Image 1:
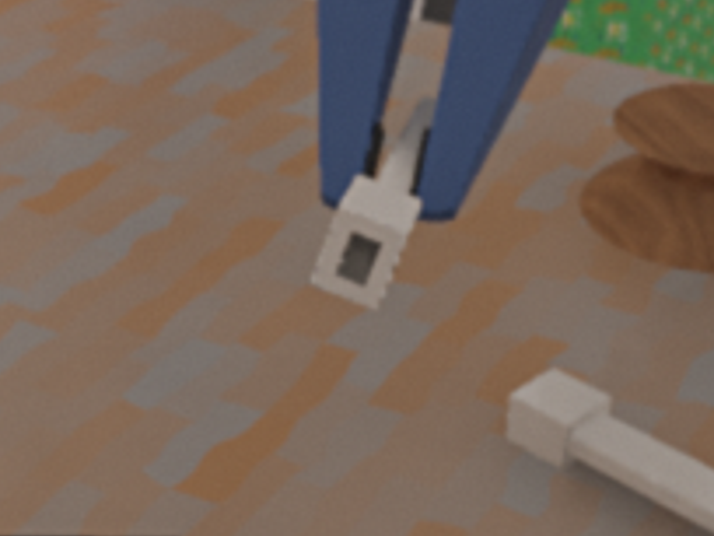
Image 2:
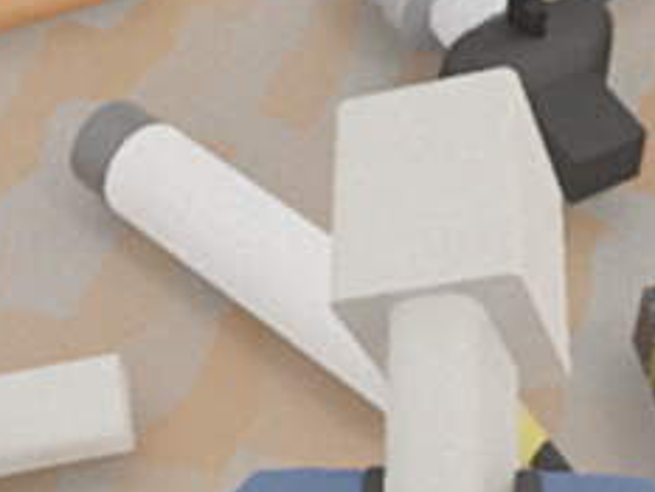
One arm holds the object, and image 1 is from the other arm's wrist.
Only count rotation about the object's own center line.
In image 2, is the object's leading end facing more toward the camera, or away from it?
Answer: Away

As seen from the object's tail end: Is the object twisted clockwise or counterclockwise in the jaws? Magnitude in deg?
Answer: Counterclockwise, 17°

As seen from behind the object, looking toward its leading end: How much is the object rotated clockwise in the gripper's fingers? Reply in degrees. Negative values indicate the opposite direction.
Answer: -17

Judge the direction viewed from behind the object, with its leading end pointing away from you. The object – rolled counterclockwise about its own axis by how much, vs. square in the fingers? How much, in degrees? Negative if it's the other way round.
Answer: 17

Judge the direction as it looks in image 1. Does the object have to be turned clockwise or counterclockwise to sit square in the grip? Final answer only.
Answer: Counterclockwise
